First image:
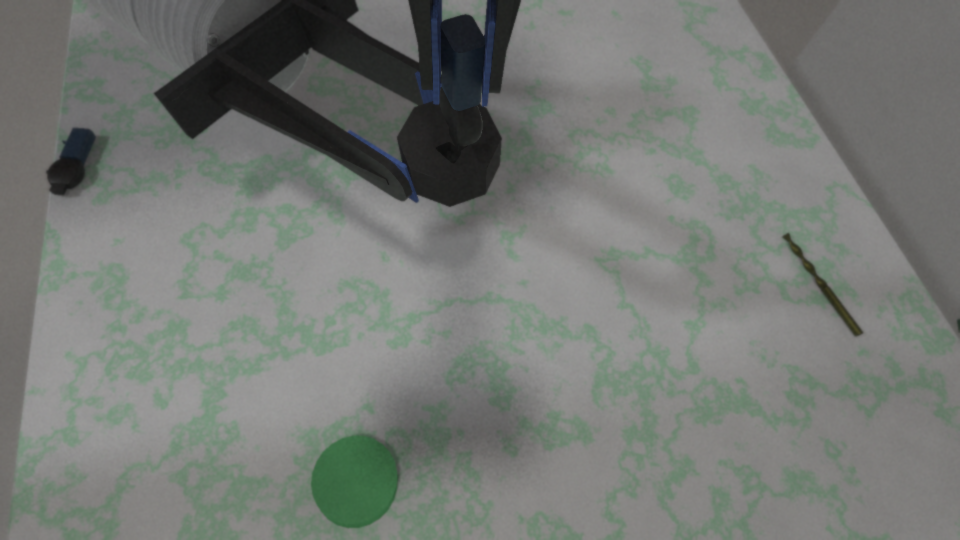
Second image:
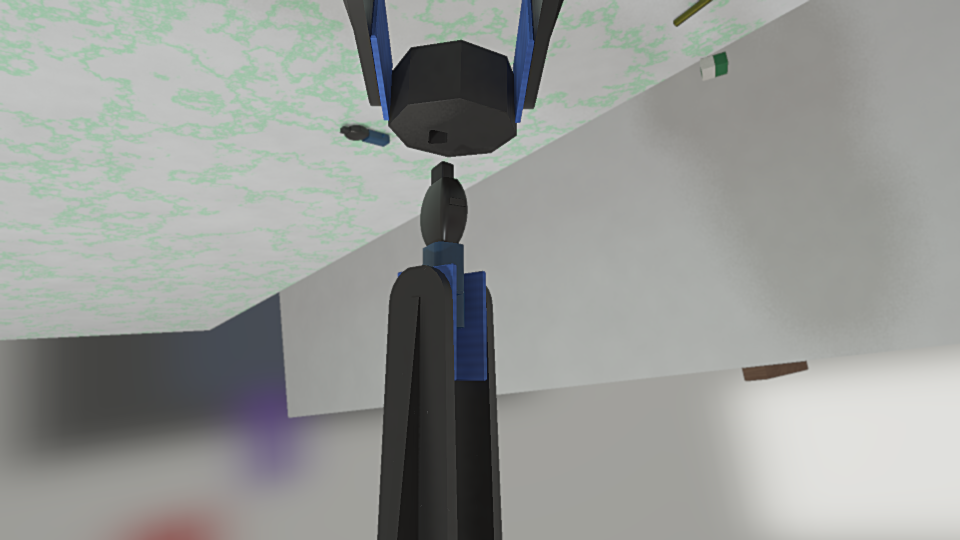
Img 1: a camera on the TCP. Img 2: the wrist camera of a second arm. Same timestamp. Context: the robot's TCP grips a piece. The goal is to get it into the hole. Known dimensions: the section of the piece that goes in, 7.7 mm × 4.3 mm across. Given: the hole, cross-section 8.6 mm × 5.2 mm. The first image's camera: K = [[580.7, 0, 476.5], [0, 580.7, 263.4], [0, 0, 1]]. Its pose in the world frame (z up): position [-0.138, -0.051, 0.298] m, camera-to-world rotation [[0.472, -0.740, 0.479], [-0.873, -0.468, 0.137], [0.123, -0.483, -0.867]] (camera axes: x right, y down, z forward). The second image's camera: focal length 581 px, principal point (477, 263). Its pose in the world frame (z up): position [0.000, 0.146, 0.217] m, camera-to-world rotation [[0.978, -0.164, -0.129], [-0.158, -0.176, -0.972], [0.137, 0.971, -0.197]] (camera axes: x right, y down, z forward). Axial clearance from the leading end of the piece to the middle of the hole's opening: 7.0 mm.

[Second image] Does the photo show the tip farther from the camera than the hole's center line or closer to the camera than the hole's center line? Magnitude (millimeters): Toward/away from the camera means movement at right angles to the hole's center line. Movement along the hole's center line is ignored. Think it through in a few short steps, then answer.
The second image: tip at (443, 166), hole at (438, 137)
The first image: tip at (459, 140), hole at (449, 151)
Let g be the gap along the axis, d the offset away from the second image's camera, and s the offset to the right in the second image
s ≈ 1.6 mm
In the second image it looks 7.7 mm out along the axis: 0.9 g + 0.43 d = 7.7
In the first image it looks 3.1 mm out along the axis: 0.57 g - 0.6 d + 0.56 s = 3.1
Solving: g = 7.1 mm, d = 3.1 mm
So: farther, 3.1 mm
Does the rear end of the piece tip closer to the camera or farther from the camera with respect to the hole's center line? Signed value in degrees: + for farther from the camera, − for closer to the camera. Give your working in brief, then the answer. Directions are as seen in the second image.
Tip at (443, 166)
20 mm back along its center line: (443, 236)
If it were straight, that would be at (441, 235)
The difference has a component of 0.8 px farther from the camera
At about 1.04 px/mm, that's 0.8 / 1.04 = 0.8 mm
Its rear end leans asin(0.8 / 20) = 2° that way, so its tip points closer to the camera
So: 2
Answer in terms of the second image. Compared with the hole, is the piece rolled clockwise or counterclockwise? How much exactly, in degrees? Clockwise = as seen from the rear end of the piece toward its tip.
clockwise, 21°
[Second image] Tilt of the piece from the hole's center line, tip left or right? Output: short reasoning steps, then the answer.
Tip at (443, 166)
20 mm back along its center line: (443, 236)
If it were straight, that would be at (441, 235)
The difference has a component of 2.0 px right
At about 3.74 px/mm, that's 2.0 / 3.74 = 0.5 mm
Its rear end leans asin(0.5 / 20) = 1° that way, so its tip points left
So: left
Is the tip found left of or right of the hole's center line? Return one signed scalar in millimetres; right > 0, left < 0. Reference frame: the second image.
1.6
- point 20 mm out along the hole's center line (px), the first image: (447, 112)
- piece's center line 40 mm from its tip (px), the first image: (462, 47)
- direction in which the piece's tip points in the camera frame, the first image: [-0.05, 0.39, 0.92]
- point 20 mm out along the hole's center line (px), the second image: (435, 207)
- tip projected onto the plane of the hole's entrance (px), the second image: (444, 142)
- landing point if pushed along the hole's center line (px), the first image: (460, 153)
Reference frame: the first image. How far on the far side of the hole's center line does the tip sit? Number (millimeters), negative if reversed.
-1.0
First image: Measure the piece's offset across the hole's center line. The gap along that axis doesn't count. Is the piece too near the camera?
Yes
